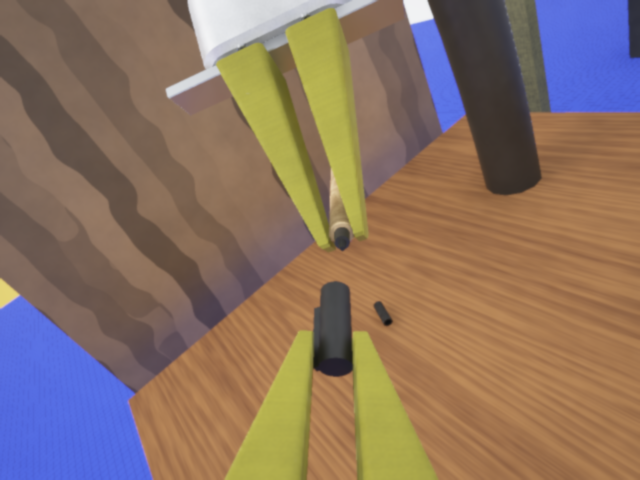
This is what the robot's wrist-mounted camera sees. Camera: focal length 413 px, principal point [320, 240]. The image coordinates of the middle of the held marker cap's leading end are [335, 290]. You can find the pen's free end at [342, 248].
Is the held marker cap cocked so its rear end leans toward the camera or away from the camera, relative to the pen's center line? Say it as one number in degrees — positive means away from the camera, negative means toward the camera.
16

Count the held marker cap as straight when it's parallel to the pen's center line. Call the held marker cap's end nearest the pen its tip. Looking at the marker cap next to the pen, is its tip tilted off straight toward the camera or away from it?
Its tip is tilted off toward the camera.

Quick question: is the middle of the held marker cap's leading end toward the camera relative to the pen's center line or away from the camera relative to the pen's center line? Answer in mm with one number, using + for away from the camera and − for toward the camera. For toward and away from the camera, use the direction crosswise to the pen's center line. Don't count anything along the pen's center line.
8
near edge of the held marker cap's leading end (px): [335, 280]
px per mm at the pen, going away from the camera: 2.1
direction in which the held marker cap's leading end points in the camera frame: [0.02, -0.66, 0.75]
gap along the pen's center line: 19 mm
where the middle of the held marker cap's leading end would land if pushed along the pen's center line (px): [335, 266]
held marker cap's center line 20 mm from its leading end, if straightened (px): [335, 322]
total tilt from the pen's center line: 16°
